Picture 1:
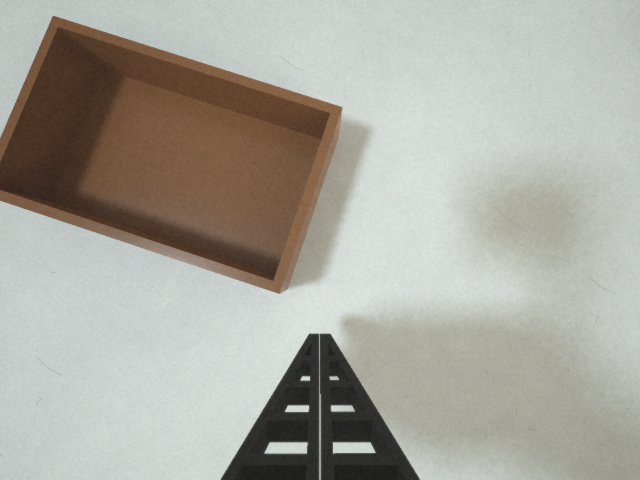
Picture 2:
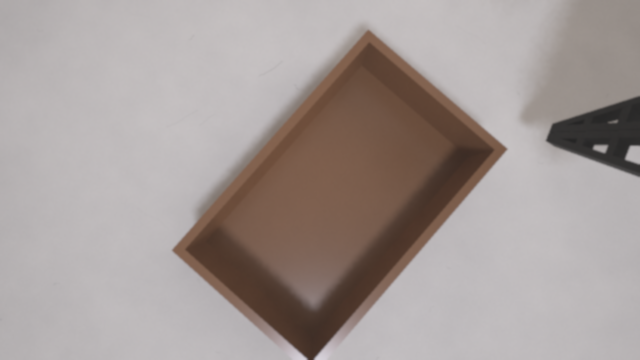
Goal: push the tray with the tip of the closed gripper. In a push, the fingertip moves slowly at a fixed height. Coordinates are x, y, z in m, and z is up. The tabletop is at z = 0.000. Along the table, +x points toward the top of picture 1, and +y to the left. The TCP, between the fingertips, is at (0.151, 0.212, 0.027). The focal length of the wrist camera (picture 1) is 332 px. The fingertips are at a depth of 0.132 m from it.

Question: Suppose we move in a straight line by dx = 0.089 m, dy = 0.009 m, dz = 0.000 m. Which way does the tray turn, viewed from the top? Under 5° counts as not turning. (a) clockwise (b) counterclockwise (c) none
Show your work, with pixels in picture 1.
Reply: The push goes from (319, 340) to (297, 125).
In picture 1, it goes mostly up.
The center of mass is at (183, 166). Projected to the push's height, it's at (168, 154).
The push's line passes right of the center of mass.
Pushing up, right of the center of mass, turns it counterclockwise.
Answer: b

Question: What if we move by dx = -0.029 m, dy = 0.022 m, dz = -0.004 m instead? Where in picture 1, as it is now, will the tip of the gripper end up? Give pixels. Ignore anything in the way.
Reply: (265, 412)

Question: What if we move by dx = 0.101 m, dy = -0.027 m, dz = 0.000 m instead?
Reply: (382, 97)
